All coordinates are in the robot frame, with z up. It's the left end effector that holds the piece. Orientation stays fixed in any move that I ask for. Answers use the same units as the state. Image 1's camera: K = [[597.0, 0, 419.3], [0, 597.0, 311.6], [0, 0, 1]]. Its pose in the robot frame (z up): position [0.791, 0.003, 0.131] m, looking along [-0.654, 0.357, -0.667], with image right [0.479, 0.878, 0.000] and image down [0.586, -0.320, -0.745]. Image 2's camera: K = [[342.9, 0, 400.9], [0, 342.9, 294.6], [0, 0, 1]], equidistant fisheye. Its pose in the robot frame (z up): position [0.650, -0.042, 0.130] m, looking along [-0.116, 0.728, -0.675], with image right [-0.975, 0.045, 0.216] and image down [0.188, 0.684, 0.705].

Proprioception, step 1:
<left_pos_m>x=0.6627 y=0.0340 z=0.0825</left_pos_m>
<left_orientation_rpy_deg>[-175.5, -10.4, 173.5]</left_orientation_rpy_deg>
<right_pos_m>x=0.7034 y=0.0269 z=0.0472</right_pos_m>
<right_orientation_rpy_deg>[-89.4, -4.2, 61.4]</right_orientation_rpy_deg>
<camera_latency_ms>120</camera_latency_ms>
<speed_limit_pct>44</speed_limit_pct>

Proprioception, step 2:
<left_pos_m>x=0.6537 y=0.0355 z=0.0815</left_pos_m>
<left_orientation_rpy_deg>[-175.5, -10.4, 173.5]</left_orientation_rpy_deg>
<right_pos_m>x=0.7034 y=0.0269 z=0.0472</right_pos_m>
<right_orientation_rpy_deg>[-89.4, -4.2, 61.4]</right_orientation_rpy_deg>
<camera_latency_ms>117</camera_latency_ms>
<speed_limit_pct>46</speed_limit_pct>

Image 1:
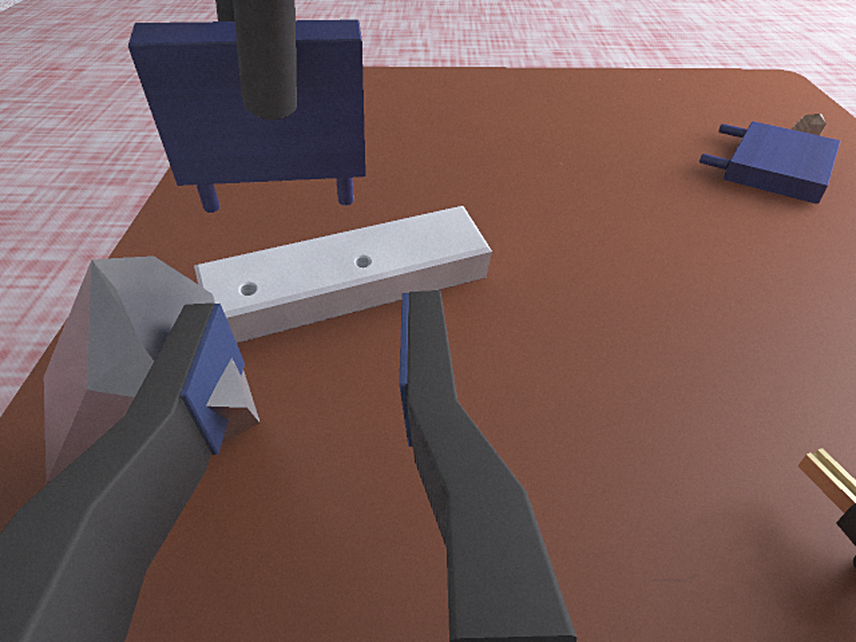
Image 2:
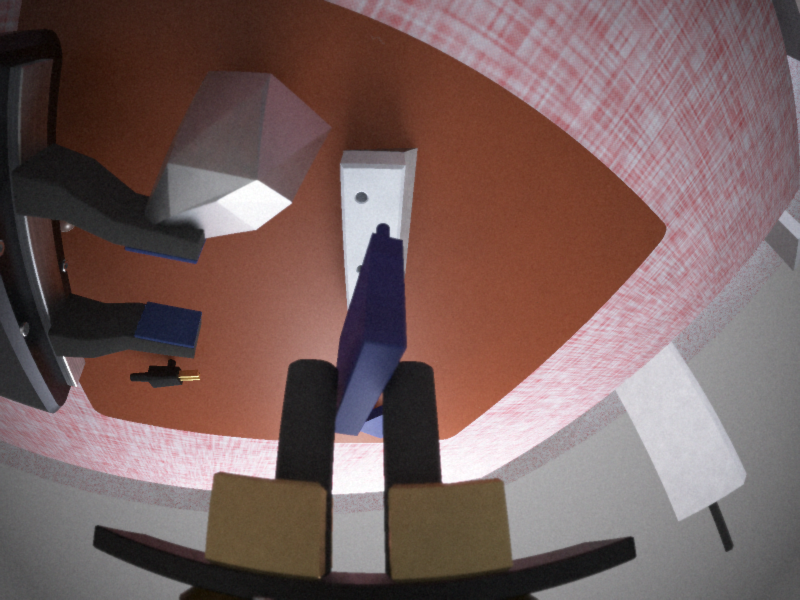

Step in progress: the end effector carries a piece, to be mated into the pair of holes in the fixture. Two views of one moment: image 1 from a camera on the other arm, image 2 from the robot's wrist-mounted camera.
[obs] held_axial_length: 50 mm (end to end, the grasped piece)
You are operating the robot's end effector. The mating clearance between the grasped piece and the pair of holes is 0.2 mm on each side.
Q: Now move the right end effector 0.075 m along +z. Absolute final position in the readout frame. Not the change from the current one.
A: x=0.7034 y=0.0269 z=0.1222
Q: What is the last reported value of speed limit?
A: 46%
